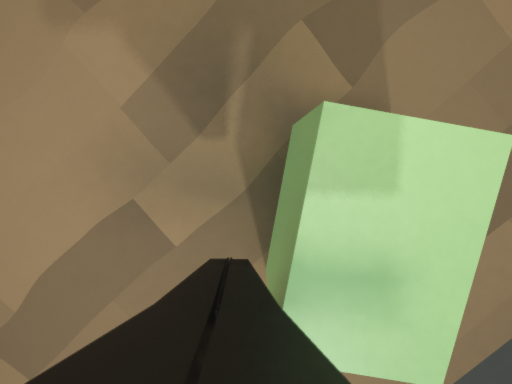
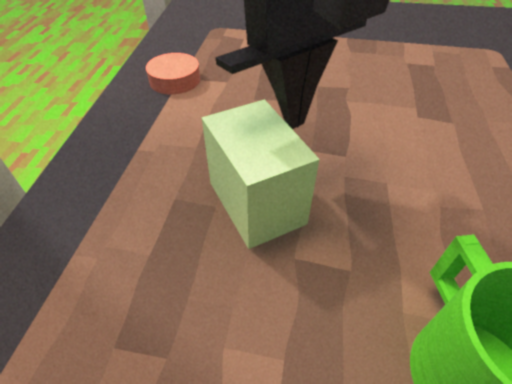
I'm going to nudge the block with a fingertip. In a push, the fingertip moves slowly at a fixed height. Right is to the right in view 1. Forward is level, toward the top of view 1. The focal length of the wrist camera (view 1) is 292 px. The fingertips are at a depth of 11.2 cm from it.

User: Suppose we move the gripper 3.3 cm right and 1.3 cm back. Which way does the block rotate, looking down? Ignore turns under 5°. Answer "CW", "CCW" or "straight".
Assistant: CCW

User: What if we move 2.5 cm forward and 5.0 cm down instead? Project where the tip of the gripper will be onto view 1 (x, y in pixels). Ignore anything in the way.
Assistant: (237, 187)

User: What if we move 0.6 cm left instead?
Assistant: (212, 266)

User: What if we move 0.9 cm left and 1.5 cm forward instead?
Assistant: (205, 228)

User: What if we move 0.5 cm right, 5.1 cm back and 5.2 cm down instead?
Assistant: (247, 314)

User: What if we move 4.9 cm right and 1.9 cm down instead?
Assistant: (343, 250)

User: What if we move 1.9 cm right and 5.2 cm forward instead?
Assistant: (281, 128)

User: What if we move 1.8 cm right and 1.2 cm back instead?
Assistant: (276, 295)
